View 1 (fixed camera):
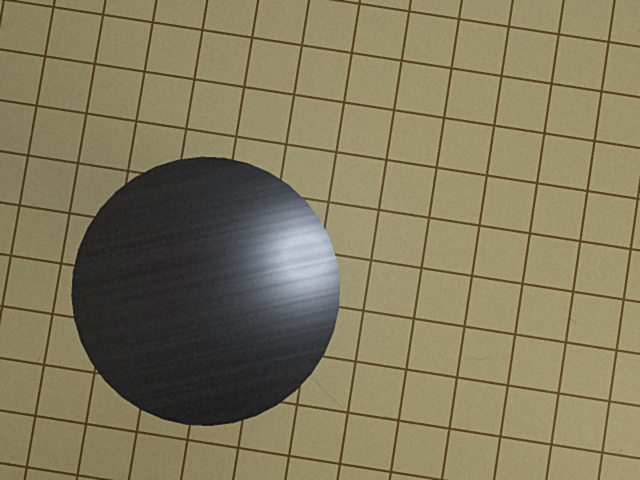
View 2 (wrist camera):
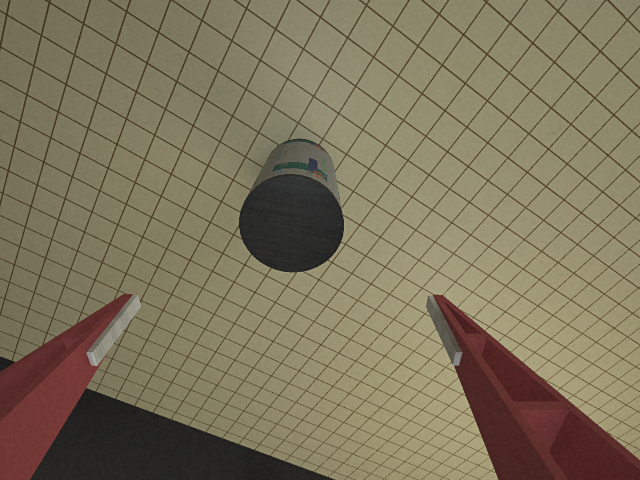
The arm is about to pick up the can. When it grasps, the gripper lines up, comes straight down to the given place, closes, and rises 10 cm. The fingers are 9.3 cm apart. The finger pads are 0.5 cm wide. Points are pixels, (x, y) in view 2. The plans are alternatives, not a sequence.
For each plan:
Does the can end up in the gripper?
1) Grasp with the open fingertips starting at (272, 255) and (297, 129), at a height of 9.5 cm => Yes
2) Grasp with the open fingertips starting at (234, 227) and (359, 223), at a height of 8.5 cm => Yes
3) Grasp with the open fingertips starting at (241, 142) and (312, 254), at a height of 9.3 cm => Yes
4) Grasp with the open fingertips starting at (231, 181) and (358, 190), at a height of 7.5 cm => Yes
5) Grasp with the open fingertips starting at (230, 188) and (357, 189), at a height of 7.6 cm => Yes
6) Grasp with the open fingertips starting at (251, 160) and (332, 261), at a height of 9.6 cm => Yes
